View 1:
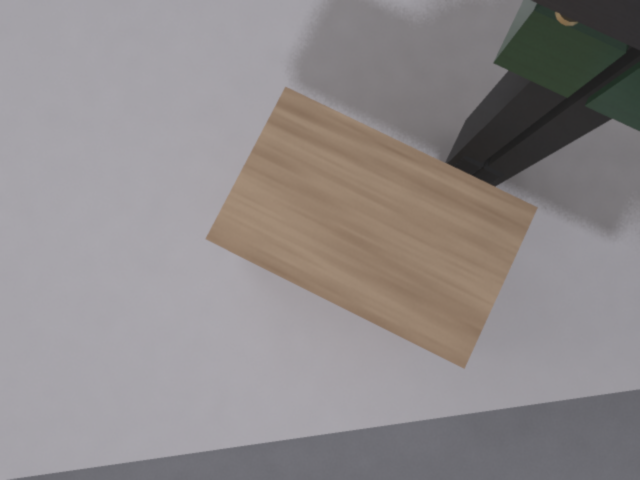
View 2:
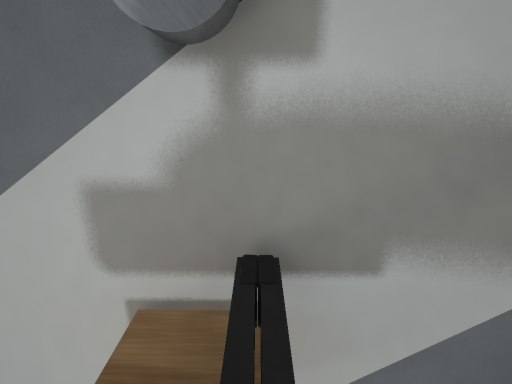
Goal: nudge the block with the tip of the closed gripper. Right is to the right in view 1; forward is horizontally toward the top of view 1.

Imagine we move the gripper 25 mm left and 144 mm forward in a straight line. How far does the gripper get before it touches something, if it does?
All the way
